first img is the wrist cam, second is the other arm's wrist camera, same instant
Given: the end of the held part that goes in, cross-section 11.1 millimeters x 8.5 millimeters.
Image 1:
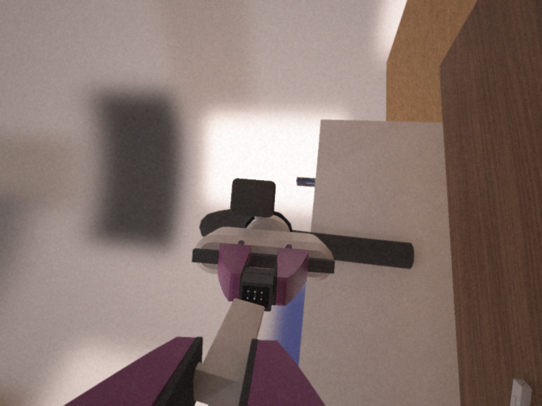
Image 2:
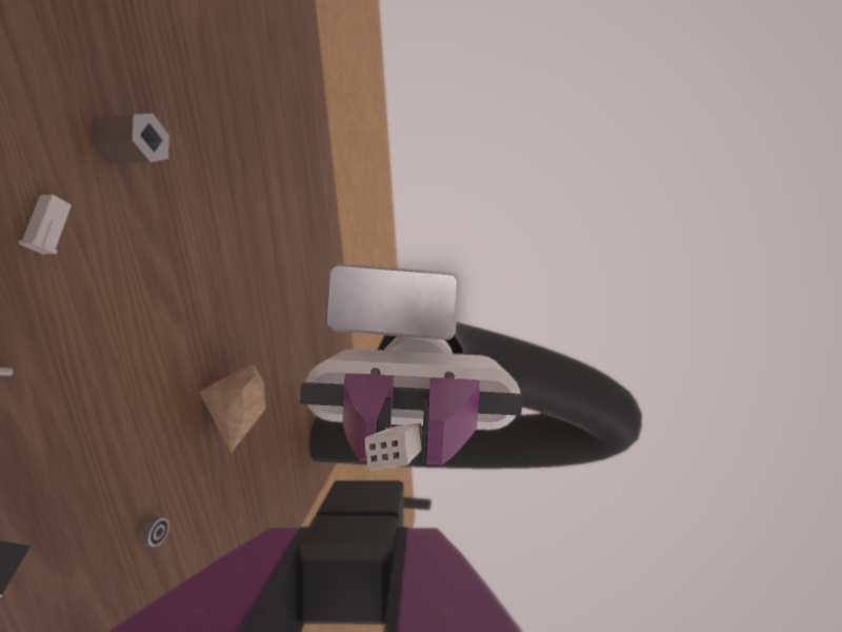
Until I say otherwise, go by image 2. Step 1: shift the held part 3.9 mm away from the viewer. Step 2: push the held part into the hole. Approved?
Not yet. Tilt the held part's rear end 9° to the left and 10° toward the viewer, pivoting on its tip. Twist it 9° anticlockwise, as seen from its rear end. Then make that move, and guide it straight in.
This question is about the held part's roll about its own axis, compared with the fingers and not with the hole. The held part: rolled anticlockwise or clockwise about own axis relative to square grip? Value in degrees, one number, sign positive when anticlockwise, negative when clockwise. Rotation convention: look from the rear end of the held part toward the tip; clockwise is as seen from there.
-11
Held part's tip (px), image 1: (247,312)
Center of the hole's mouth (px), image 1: (255,296)
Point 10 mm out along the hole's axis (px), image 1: (253,306)
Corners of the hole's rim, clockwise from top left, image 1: (242,285), (269,287), (268,308), (241,305)
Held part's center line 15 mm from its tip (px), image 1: (235,344)
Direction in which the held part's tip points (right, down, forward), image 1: [0.13, -0.21, 0.97]
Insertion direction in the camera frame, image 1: [0.01, -0.01, 1.00]
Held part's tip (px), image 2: (386,450)
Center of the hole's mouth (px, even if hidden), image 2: (368,509)
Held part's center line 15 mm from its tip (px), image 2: (396,444)
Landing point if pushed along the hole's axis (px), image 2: (372,491)
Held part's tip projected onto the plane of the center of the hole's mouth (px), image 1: (254,287)
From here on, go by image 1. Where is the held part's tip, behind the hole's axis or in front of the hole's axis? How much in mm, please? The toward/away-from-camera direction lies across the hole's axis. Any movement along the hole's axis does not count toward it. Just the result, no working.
In front, 3.6 mm
